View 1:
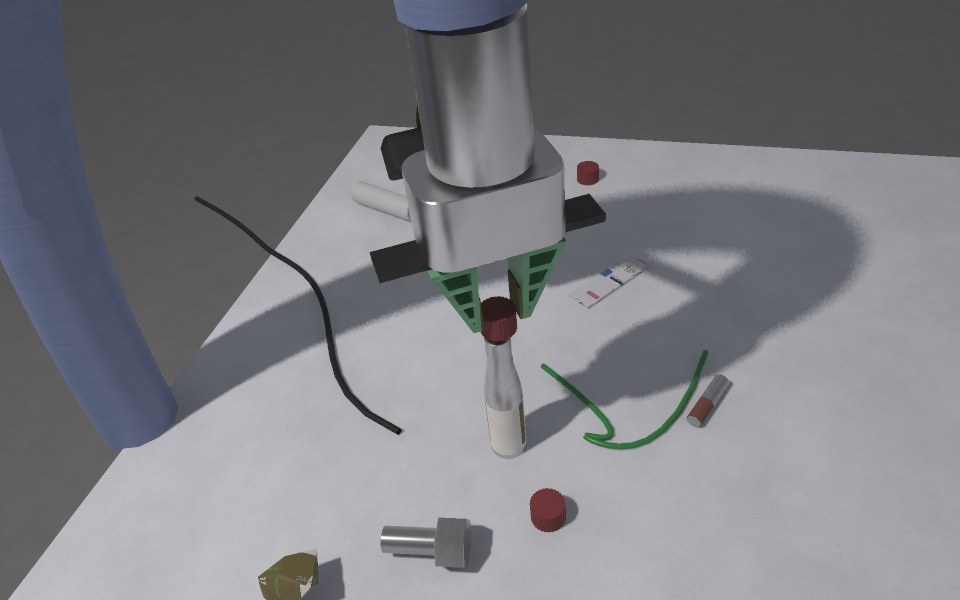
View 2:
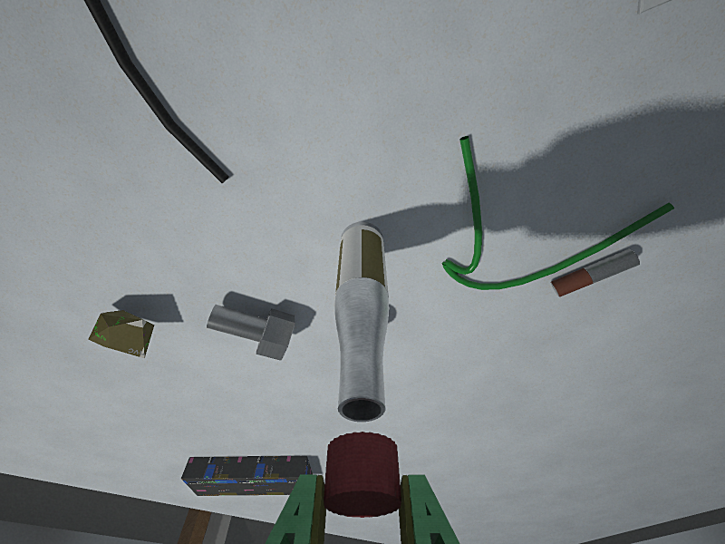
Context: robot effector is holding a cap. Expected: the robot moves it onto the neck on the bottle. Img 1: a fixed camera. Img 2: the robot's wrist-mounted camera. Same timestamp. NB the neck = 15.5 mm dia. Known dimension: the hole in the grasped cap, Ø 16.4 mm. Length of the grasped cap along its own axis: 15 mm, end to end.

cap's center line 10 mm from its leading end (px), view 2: (362, 485)
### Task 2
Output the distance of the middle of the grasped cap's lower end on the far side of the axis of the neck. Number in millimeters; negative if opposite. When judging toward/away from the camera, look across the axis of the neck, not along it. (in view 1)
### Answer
-3.9
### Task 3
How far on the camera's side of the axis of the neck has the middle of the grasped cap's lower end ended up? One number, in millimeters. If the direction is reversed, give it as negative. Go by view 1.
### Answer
3.9
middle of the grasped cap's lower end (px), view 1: (498, 328)
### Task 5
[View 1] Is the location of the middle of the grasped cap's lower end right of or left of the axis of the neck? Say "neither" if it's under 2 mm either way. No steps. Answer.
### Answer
neither
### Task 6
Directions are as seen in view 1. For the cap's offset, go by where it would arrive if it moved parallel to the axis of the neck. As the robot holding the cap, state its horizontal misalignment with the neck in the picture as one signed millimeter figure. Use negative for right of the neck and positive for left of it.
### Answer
-1.3 mm
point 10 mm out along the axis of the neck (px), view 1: (495, 323)
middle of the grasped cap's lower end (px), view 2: (362, 448)
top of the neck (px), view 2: (361, 410)
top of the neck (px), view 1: (497, 336)
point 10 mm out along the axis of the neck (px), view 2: (361, 442)
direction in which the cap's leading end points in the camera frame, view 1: [0.09, 0.75, 0.66]
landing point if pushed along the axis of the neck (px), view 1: (499, 340)
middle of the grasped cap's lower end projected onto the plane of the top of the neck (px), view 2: (362, 417)
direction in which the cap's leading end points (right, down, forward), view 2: [0.00, -0.62, 0.79]
